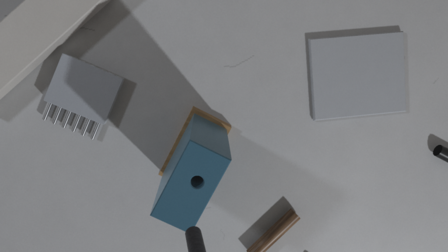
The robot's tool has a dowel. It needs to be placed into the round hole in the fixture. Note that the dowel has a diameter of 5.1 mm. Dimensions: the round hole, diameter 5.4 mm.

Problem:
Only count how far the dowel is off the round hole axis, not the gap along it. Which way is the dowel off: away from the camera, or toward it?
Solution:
away

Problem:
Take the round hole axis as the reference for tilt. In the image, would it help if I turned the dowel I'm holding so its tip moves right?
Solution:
Yes

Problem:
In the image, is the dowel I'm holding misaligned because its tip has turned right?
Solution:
No
